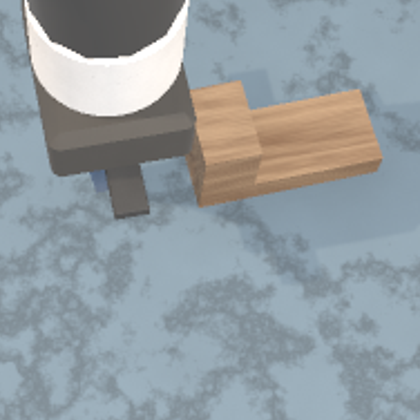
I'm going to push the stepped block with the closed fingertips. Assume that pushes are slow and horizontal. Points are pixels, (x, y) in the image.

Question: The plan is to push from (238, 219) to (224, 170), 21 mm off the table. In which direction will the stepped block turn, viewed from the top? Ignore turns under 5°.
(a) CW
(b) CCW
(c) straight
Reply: a
